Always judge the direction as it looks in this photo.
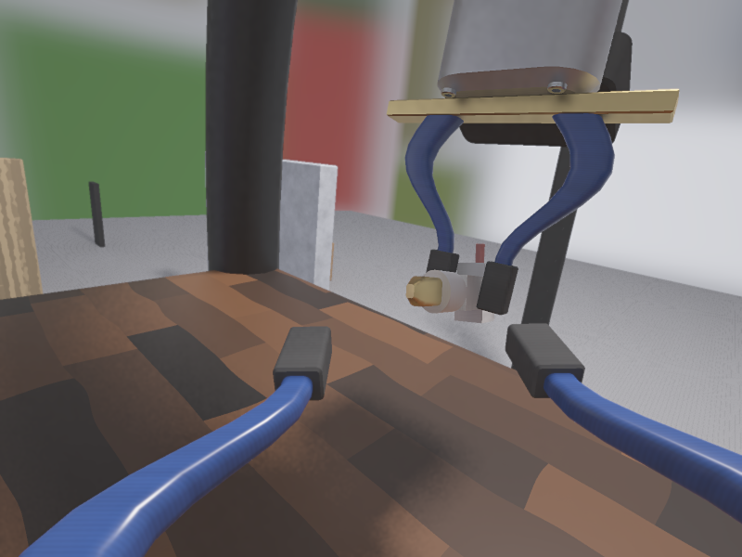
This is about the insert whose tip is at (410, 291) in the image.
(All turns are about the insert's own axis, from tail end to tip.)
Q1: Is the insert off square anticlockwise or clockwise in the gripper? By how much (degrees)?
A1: anticlockwise, 11 deg
